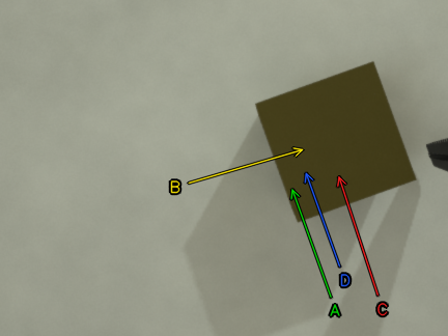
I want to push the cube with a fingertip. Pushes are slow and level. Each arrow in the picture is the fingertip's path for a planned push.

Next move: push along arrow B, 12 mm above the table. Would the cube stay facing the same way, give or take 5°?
Yes
